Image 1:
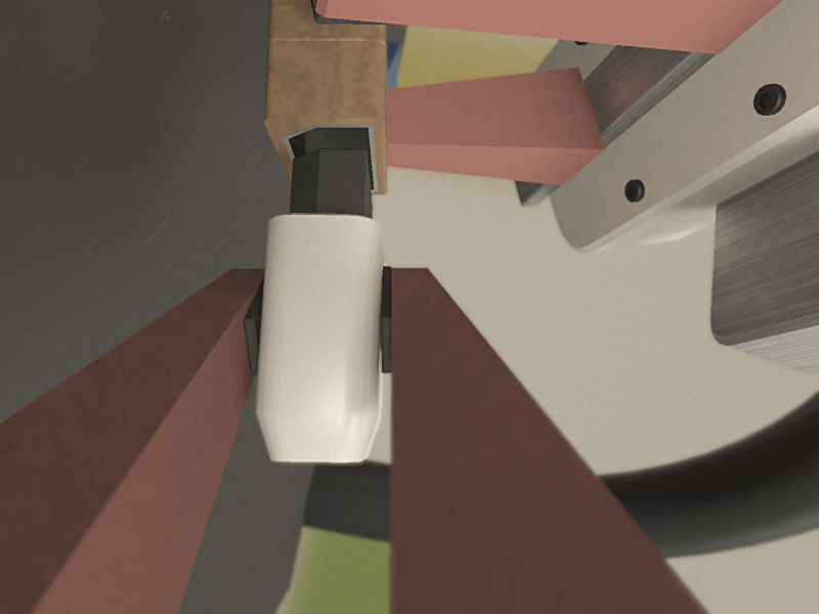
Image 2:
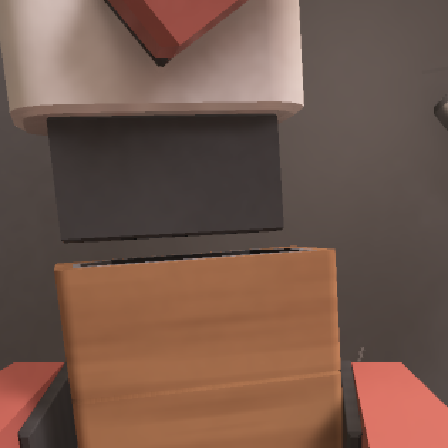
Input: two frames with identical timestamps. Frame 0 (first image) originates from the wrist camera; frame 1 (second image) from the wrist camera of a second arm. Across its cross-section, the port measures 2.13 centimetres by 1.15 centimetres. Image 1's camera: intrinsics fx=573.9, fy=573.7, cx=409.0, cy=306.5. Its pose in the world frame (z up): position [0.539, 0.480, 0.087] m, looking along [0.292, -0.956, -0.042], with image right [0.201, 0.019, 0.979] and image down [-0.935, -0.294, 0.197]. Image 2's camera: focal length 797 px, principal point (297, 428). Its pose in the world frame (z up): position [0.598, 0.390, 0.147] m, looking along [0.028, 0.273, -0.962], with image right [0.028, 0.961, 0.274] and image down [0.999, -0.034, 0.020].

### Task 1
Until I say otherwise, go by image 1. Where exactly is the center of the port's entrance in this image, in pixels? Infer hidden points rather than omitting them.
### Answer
(334, 162)

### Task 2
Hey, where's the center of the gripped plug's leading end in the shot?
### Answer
(335, 179)

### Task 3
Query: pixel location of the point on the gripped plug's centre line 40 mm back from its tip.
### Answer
(324, 441)

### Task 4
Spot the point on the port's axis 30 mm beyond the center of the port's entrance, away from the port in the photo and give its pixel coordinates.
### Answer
(330, 356)

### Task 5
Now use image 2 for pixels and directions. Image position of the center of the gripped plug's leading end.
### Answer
(169, 237)

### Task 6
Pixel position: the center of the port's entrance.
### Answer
(189, 256)

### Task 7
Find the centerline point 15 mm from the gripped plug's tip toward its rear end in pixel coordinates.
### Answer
(154, 72)

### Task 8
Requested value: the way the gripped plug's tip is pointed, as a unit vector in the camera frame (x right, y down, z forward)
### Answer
[0.06, 0.97, 0.23]

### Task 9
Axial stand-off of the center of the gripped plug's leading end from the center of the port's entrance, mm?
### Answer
2.0 mm

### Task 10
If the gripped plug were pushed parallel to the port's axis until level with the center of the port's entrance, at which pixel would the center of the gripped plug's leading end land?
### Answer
(171, 258)

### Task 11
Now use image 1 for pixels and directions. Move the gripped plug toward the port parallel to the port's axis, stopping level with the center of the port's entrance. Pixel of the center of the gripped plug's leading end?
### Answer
(335, 167)

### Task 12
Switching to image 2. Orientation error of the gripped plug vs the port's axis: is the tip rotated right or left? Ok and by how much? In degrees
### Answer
0 degrees

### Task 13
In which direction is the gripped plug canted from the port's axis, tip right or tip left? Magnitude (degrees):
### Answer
0 degrees

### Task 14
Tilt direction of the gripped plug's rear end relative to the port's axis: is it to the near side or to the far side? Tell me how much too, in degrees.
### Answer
far side, 1 degree

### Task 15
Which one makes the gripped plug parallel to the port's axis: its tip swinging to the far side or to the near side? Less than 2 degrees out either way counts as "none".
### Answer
none

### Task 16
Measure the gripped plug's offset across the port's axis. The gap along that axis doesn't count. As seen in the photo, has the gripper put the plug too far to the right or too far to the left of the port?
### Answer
It has put it too far to the left.

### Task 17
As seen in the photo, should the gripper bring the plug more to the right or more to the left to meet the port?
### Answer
It should bring it more to the right.

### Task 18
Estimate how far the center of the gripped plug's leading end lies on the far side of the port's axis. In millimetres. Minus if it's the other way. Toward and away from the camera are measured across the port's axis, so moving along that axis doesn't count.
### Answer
-0.3

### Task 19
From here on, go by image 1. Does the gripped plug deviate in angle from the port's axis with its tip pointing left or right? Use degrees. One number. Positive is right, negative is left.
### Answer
1

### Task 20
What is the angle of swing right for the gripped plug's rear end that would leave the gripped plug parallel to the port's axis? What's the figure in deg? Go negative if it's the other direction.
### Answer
1
